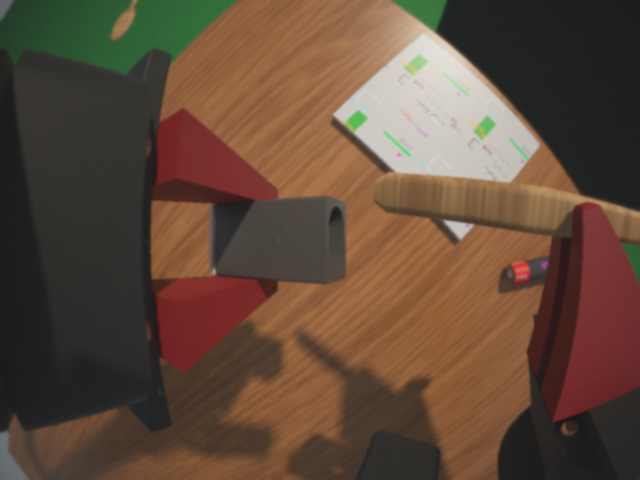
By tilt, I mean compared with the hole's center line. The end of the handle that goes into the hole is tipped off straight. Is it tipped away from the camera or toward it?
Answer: away
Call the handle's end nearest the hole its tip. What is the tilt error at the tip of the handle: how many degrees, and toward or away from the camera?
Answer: 14° away from the camera
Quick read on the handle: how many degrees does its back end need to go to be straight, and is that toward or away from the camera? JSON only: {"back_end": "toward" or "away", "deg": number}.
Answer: {"back_end": "away", "deg": 14}
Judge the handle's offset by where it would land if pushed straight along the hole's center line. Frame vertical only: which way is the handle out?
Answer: Toward the top
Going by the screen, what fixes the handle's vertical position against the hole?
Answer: Bring it lower
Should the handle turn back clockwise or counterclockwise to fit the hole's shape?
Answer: clockwise
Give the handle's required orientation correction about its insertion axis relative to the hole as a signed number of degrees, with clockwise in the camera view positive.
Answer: 11°
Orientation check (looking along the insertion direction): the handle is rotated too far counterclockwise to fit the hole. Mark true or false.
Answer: True
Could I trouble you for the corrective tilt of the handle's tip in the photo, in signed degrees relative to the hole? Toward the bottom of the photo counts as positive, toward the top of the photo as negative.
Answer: +8°
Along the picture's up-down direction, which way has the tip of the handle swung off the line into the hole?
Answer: Upward
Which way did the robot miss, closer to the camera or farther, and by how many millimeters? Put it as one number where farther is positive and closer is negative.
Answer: +12.3 mm
